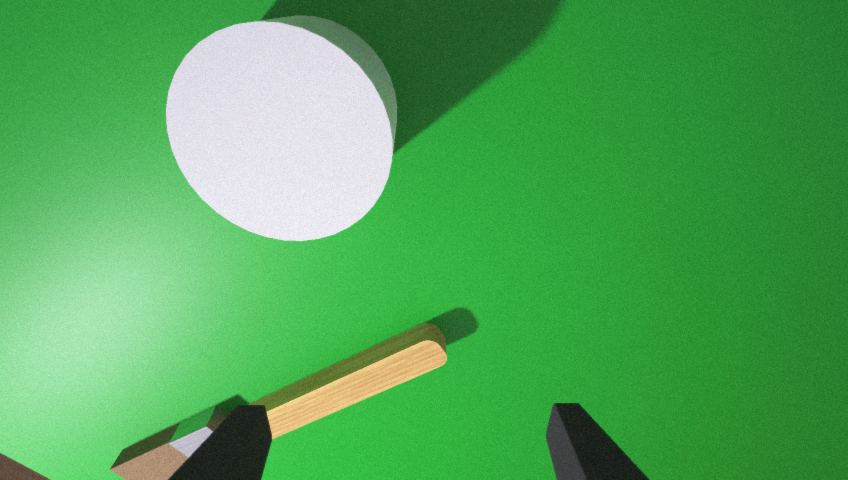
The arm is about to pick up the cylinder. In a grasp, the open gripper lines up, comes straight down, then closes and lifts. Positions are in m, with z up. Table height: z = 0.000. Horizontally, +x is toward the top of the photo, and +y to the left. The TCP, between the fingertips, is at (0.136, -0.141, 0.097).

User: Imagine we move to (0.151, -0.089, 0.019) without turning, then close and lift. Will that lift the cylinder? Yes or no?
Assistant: No

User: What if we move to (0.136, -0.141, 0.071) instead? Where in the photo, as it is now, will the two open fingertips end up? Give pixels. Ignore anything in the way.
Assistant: (297, 335) and (522, 334)

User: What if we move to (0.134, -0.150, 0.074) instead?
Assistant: (329, 348) and (555, 347)

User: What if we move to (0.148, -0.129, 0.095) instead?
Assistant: (198, 369) and (494, 368)

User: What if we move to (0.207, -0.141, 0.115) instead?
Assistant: (74, 74) and (707, 84)

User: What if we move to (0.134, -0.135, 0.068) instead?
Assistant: (275, 332) and (495, 331)

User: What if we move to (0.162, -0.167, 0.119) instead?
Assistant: (373, 424) and (795, 420)

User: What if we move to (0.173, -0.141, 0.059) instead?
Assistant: (286, 188) and (528, 190)

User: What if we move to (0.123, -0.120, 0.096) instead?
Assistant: (184, 457) and (448, 454)
